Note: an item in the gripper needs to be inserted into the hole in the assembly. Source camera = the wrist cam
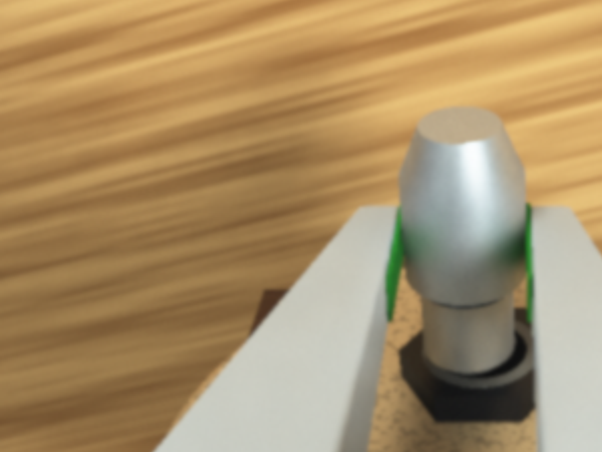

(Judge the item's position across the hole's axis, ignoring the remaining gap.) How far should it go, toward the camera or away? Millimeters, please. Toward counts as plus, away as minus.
-3 mm

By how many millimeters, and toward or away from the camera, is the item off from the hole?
3 mm toward the camera.

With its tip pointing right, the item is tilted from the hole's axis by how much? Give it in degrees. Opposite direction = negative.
-1
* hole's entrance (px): [481, 350]
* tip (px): [469, 355]
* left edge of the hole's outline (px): [435, 352]
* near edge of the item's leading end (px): [470, 374]
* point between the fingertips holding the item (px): [465, 222]
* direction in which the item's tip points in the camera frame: [0.02, 0.85, 0.53]
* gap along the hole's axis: 2 mm
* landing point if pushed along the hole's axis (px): [470, 364]
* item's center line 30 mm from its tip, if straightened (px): [459, 166]
